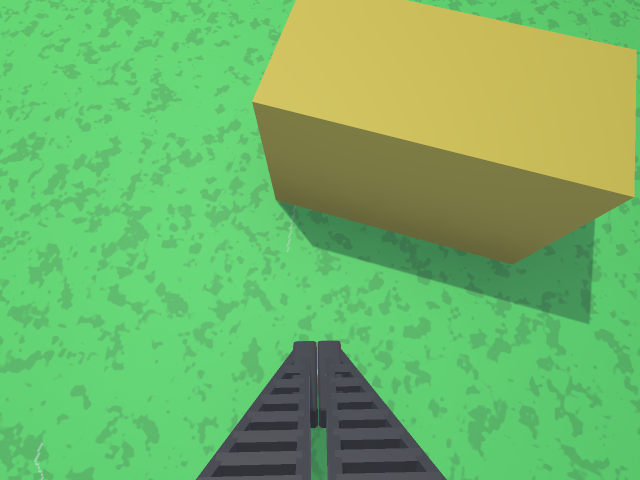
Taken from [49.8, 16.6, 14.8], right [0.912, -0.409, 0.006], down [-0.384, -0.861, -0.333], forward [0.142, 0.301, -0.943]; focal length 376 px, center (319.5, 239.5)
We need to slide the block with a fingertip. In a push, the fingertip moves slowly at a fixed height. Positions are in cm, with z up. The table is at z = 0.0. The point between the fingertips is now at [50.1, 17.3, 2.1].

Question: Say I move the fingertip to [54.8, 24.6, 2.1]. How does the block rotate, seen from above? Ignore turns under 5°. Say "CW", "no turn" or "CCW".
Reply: CW

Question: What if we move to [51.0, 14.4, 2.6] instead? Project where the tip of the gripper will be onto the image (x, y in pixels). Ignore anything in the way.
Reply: [384, 431]
